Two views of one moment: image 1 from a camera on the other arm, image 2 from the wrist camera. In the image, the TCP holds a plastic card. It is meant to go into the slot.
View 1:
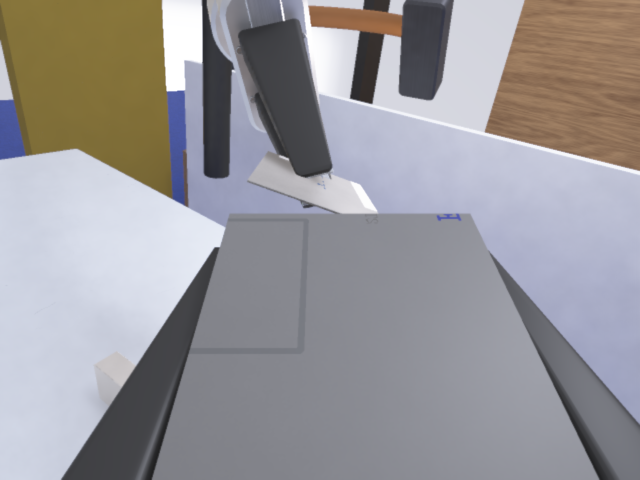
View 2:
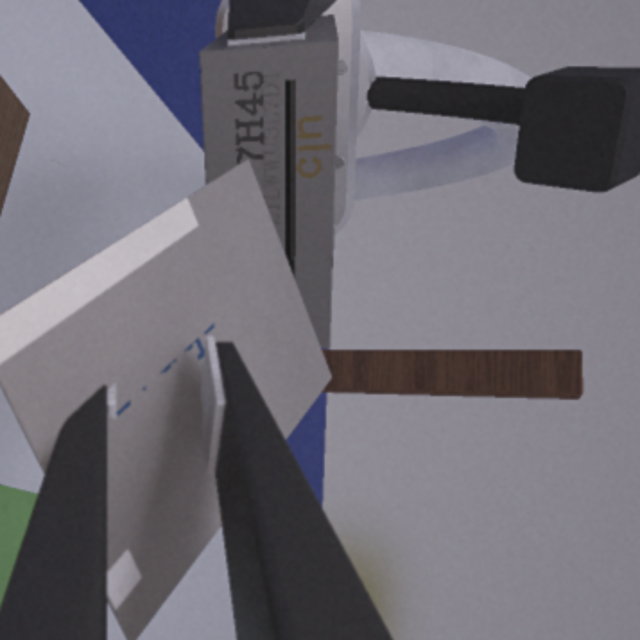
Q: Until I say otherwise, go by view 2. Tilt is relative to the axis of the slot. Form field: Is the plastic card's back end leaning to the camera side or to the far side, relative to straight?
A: The back end leans 4° to the far side.
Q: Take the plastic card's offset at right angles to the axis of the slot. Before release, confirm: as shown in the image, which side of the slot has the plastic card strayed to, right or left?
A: Right
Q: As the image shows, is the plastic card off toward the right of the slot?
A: Yes
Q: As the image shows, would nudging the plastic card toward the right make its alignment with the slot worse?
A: Yes
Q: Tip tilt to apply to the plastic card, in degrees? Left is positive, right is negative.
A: +20°
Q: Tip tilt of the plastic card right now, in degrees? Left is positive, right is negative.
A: -20°
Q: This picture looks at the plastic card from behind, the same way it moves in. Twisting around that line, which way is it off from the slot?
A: Counterclockwise.
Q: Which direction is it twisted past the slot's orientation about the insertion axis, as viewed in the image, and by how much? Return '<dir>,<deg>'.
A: counterclockwise,21
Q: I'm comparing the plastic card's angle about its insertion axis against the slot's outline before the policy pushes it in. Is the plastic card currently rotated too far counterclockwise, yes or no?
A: Yes.
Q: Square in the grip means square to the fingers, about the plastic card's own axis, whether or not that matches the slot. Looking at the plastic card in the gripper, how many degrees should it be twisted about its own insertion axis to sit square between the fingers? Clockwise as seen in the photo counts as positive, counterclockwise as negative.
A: 29°
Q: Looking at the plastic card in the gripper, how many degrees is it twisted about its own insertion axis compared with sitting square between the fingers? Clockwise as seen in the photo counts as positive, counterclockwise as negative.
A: -29°
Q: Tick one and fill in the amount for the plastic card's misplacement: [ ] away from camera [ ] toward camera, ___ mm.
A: Away from camera, 11 mm
